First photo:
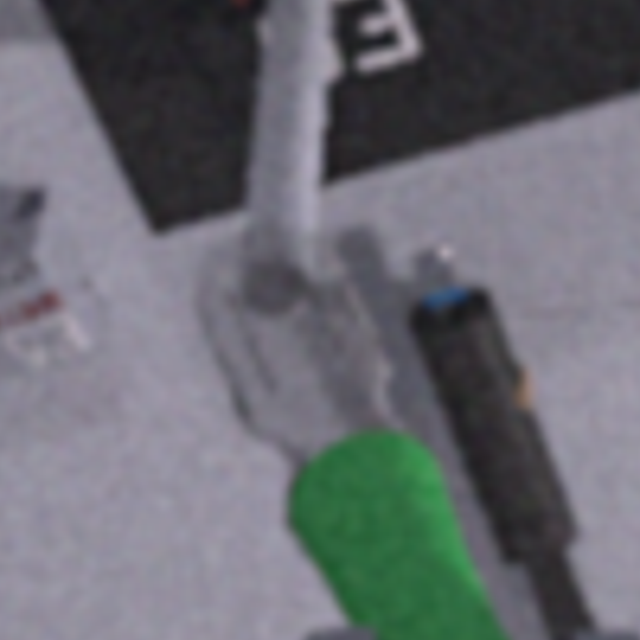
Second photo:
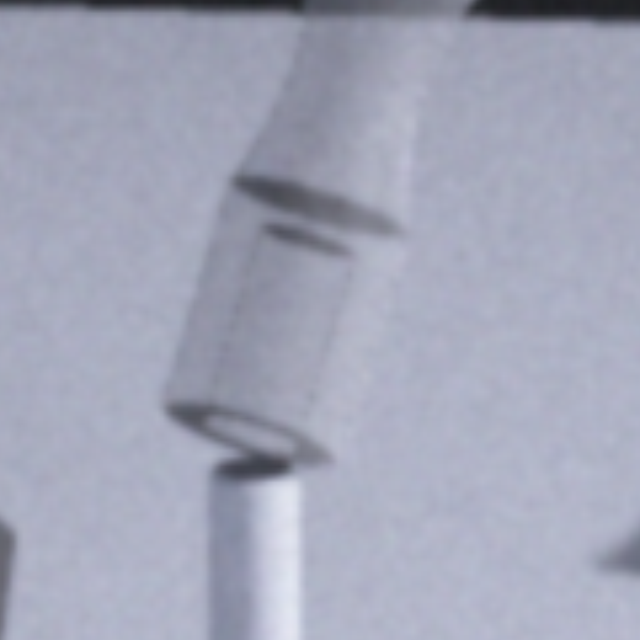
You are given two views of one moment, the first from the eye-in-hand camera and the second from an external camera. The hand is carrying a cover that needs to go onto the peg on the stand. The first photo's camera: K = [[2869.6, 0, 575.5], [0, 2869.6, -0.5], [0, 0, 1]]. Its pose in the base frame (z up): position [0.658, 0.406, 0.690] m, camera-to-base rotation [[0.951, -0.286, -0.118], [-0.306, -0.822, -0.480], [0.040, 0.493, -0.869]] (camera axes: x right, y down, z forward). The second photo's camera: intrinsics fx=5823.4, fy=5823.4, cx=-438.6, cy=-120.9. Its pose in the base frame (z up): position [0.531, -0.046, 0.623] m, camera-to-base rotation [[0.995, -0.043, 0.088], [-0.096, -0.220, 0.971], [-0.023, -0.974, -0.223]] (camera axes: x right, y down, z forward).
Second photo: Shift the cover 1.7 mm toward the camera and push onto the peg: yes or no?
No. Swing the cover's rear end 16° left and 5° toward the camera, pivoting on its leading end. Then make that move, and guide it straight on.
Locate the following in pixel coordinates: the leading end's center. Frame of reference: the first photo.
(266, 288)
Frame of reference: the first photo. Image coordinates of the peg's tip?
(274, 293)
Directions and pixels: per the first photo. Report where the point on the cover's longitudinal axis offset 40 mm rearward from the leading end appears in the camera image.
(398, 570)
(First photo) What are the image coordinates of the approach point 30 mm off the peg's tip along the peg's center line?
(251, 549)
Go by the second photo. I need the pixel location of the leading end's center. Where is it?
(250, 434)
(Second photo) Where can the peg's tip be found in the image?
(253, 469)
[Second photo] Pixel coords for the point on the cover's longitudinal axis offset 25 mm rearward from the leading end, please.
(366, 49)
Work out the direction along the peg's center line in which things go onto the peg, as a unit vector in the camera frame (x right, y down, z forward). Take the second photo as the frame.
[0.02, 0.97, 0.22]
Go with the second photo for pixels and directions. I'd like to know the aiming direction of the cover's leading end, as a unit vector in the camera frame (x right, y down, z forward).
[-0.26, 0.95, 0.16]
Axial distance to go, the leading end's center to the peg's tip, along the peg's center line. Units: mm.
1.7 mm
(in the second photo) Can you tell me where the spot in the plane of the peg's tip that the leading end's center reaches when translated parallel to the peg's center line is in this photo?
(250, 460)
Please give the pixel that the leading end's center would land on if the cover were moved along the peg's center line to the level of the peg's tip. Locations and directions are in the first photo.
(268, 275)
